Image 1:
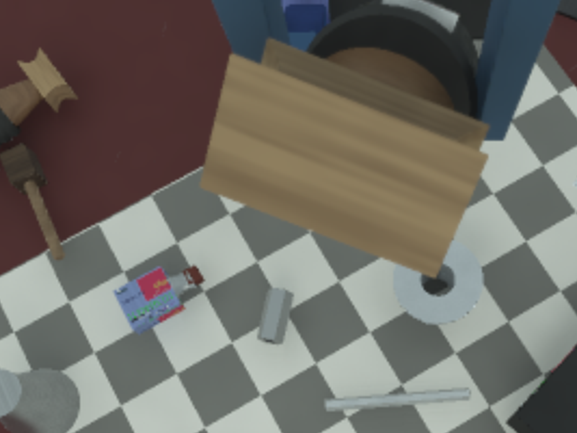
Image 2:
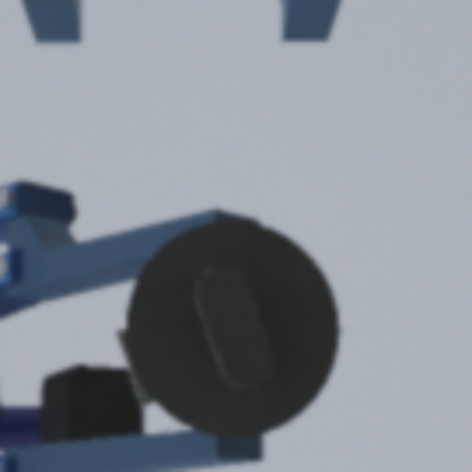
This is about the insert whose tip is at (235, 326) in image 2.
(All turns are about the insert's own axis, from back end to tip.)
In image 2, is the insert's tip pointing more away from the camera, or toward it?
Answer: toward
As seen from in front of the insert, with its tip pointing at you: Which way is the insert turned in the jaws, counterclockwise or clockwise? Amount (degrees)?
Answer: 20 degrees counterclockwise
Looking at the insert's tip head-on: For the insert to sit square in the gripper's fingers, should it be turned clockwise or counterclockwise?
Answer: clockwise
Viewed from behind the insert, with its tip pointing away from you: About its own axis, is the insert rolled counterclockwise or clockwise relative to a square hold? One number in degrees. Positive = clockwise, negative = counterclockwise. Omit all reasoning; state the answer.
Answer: 20
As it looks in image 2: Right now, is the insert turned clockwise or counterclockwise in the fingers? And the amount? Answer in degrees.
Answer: 20 degrees counterclockwise
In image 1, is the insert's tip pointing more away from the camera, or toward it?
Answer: away
